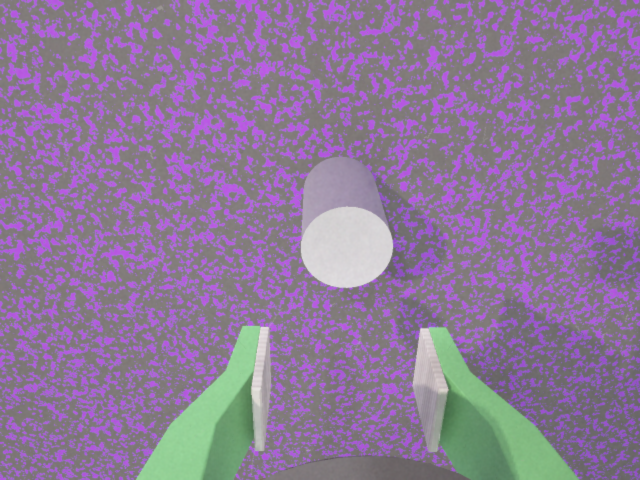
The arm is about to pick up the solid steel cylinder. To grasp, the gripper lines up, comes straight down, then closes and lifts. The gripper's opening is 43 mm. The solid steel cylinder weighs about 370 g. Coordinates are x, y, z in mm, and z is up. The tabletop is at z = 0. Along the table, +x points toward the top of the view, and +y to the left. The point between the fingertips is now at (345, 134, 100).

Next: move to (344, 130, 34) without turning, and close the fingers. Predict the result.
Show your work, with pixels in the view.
Open fingertips: (292, 251) and (397, 252)
Their height above the table: 34 mm
Way in: clear.
The fingers overlap it by 21 mm from their tips.
Width at the pads: 32 mm
Once gripped, the pads press on it about 10° from head-on.
Weight: about 370 g
Center of mass: (343, 216), 10 mm horizontally from the middle of where it's gripped
The pads can hold that.
Answer: It's held firmly, and lifts cleanly.
